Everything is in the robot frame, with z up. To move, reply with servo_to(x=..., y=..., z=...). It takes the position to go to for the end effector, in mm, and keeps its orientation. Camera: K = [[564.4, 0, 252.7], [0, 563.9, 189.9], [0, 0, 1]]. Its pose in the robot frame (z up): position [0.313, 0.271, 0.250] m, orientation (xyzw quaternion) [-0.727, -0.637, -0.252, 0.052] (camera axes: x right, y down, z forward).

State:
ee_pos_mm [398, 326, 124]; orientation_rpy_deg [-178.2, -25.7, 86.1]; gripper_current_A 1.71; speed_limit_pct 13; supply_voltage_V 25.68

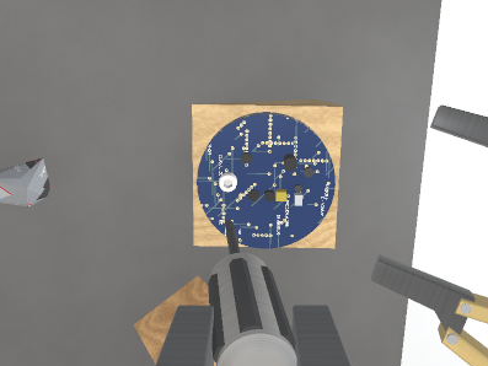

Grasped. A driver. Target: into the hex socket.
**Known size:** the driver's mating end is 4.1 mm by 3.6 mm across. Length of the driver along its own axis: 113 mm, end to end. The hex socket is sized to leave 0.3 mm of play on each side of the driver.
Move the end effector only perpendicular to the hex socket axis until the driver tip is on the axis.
servo_to(x=385, y=325, z=123)
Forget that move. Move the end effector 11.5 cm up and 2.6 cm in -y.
servo_to(x=398, y=300, z=239)
